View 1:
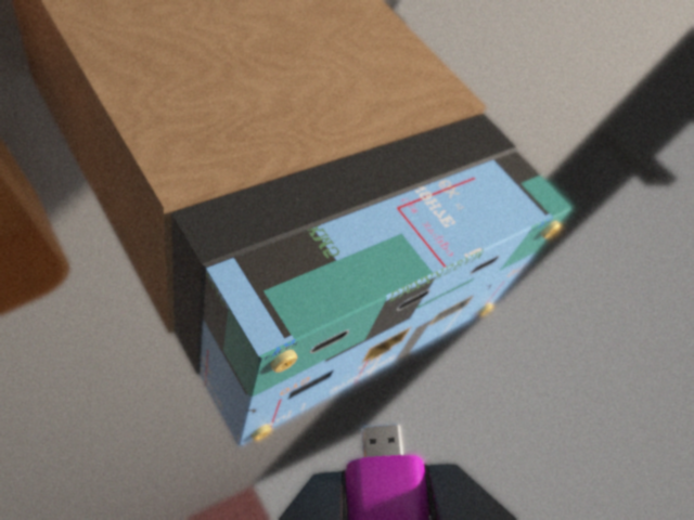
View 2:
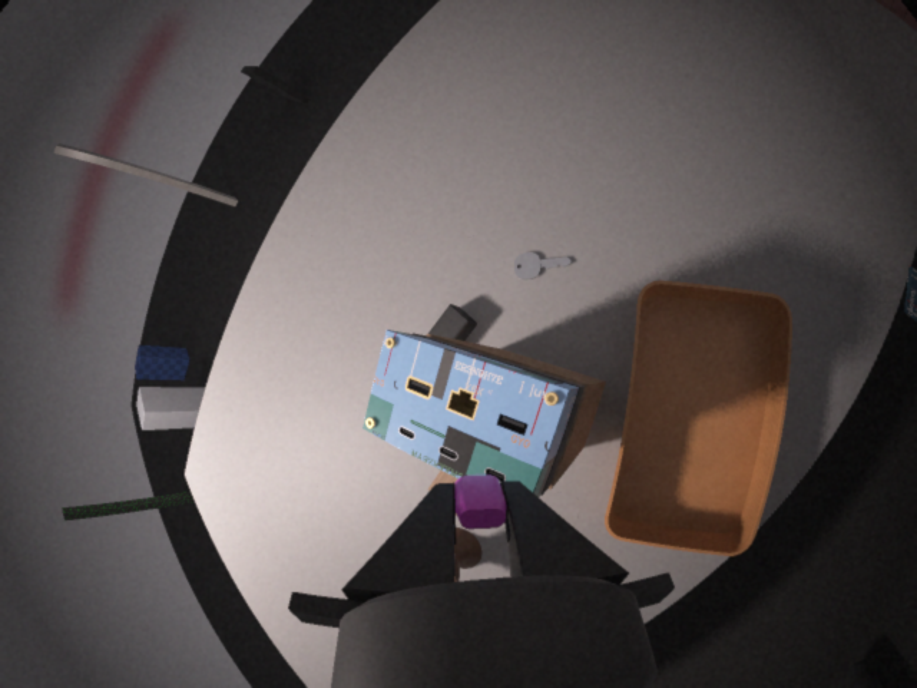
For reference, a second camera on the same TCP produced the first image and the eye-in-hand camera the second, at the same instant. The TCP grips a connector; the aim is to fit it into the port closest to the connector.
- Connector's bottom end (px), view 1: (380, 426)
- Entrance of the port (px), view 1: (329, 341)
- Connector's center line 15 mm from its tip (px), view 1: (387, 504)
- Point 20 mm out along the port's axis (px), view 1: (384, 423)
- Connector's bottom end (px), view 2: (475, 476)
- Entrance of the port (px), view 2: (495, 474)
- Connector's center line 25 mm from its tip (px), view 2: (481, 512)
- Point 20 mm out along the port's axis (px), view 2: (474, 488)
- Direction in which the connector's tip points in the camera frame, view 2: [-0.02, -0.11, 0.99]
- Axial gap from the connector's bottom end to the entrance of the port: 20 mm
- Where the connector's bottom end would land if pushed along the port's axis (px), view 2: (496, 465)
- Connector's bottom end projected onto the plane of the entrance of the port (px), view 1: (329, 348)

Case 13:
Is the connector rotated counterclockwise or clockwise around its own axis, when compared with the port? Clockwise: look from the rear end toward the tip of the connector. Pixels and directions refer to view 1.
Counterclockwise

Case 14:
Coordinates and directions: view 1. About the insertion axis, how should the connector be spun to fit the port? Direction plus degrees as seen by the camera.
CW 16°

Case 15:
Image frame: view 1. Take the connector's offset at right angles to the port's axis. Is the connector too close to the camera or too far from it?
Too far

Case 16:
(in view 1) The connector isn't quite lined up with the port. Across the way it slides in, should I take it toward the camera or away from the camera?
toward

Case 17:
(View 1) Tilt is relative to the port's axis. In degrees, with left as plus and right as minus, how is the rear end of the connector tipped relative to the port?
+28°

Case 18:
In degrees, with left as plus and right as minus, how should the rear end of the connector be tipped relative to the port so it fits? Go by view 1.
-28°

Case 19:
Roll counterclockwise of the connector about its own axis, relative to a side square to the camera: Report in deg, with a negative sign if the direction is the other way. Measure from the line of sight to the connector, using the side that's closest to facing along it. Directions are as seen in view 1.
-1

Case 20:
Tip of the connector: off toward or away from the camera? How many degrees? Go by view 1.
Away, 14°

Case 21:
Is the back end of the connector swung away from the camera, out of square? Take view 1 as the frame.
No

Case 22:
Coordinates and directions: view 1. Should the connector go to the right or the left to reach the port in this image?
The right

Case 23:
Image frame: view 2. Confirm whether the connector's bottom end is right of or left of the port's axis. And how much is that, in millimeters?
0 mm
